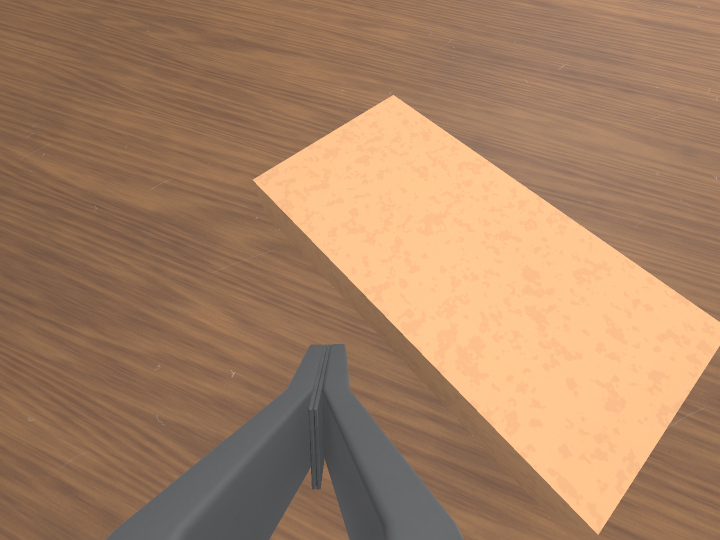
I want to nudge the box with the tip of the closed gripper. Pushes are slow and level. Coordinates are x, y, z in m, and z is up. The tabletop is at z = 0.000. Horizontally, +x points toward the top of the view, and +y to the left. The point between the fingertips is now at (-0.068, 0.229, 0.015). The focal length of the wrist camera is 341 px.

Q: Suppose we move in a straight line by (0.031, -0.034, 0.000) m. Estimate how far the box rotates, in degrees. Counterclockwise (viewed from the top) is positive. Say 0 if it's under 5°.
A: 0

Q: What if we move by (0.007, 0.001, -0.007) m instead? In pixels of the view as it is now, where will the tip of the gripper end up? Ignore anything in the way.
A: (327, 358)
